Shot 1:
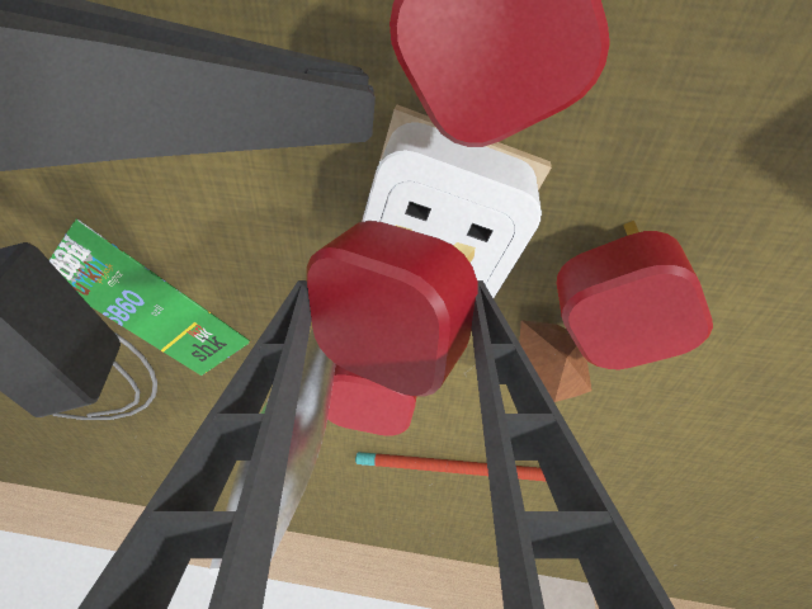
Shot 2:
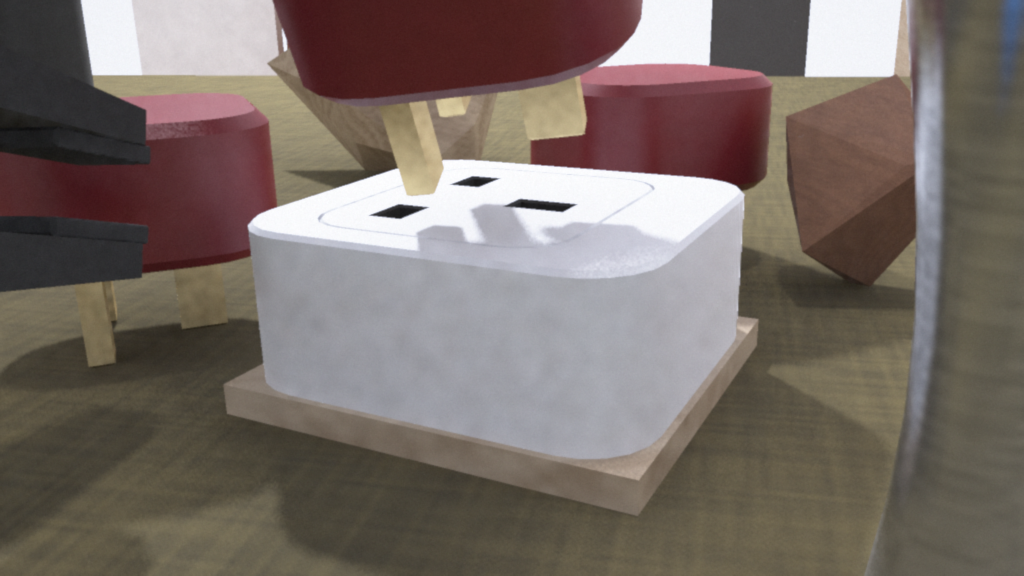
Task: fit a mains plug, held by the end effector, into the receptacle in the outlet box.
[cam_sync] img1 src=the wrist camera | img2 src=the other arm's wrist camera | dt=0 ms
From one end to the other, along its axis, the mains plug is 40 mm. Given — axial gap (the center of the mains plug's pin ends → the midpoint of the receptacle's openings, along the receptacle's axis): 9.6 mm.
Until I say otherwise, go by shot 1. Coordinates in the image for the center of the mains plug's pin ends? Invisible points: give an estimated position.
(432, 265)
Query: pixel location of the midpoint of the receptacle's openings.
(439, 243)
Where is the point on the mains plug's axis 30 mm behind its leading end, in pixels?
(387, 312)
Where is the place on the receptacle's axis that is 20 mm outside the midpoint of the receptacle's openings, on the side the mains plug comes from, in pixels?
(433, 280)
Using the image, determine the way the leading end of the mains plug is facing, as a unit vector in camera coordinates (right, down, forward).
[0.48, -0.51, 0.72]
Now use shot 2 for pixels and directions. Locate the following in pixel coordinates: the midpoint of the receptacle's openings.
(494, 200)
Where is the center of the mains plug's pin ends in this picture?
(506, 137)
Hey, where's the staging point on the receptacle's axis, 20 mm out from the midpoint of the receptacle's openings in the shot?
(491, 62)
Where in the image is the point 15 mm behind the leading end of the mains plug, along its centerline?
(484, 38)
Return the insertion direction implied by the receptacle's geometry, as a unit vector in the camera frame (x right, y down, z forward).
[0.02, 0.95, 0.32]
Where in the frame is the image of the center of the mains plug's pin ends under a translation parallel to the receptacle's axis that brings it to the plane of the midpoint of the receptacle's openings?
(507, 203)
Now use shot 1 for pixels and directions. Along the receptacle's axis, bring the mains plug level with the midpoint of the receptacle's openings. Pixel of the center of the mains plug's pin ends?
(435, 248)
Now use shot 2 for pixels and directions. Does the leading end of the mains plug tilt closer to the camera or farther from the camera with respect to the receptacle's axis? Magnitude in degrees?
farther, 19°
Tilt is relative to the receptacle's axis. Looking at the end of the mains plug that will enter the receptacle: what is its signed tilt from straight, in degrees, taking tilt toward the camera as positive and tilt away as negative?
-19°
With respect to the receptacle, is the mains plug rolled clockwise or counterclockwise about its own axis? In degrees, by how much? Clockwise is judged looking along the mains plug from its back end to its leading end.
counterclockwise, 17°
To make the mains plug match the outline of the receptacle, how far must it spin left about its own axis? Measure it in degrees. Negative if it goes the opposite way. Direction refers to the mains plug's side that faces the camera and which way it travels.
17
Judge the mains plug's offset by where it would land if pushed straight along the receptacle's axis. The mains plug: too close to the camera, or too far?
Too close
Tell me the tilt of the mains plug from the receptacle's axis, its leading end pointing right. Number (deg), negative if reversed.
10
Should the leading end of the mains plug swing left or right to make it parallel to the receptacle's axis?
left
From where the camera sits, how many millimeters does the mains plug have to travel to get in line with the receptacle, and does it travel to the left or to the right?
1.9 mm, to the left
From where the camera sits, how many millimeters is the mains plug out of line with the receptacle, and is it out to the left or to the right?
1.9 mm, to the right
